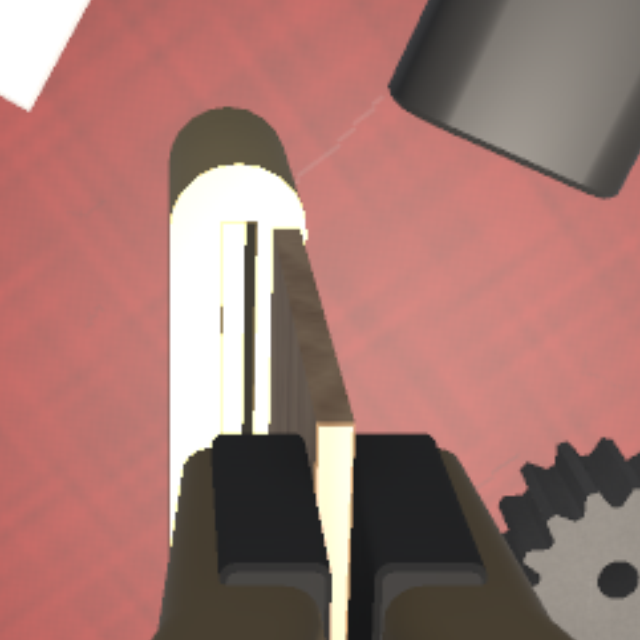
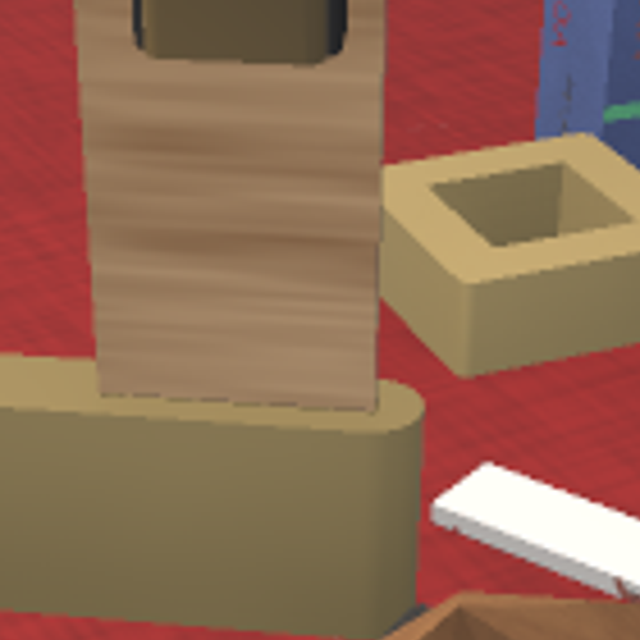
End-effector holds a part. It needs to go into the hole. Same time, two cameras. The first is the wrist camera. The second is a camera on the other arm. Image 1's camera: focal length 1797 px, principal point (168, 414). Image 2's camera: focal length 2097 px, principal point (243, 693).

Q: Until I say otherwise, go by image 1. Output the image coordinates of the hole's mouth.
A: (237, 389)
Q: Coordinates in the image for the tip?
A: (282, 393)
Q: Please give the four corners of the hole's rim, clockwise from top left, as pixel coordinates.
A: (223, 222), (255, 222), (250, 545), (220, 545)
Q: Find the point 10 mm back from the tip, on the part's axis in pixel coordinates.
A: (288, 423)
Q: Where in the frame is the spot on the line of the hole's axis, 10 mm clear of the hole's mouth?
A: (240, 419)
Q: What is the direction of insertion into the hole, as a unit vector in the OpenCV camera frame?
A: [0.00, -0.34, 0.94]
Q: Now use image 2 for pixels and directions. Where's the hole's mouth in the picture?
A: (239, 396)
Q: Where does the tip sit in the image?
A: (236, 397)
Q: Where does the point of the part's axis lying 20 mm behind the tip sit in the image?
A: (234, 263)
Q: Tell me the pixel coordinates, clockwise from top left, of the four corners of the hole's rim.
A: (106, 381), (378, 399), (375, 412), (101, 393)
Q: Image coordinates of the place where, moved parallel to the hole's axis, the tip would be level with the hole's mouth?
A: (236, 414)
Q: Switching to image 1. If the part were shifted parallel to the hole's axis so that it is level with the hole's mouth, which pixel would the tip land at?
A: (281, 385)
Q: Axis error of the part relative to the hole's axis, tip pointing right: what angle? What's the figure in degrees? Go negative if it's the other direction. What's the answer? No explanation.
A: 0
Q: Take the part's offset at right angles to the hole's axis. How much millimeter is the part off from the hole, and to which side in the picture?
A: 5.0 mm to the right
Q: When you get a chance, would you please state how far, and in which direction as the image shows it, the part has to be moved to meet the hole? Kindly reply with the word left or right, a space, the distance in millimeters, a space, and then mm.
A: left 5.0 mm
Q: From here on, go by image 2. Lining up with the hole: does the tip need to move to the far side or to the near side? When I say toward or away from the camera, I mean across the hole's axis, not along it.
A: Far side
